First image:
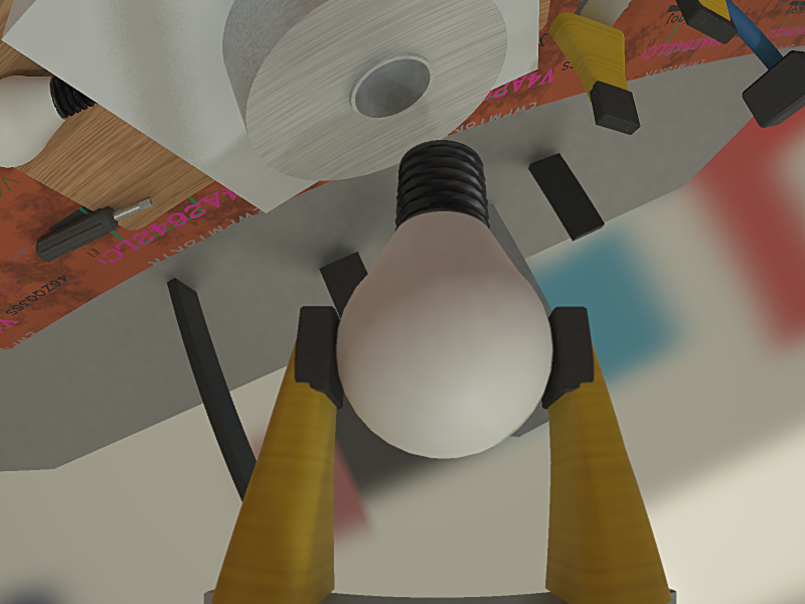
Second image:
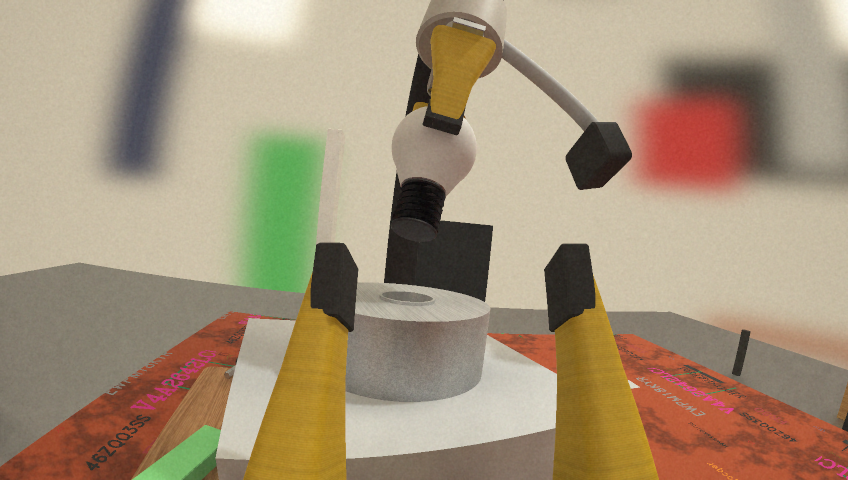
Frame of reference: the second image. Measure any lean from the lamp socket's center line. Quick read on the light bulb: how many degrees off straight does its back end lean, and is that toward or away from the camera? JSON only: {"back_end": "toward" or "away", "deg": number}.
{"back_end": "away", "deg": 27}
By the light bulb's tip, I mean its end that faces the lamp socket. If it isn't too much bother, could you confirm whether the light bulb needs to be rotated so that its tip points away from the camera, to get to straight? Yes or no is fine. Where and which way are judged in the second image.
Yes
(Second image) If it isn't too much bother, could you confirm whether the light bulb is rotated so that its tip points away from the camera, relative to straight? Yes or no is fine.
No
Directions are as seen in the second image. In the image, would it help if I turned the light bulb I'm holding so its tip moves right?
Yes
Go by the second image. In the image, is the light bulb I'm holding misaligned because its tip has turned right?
No
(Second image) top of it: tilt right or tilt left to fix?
left
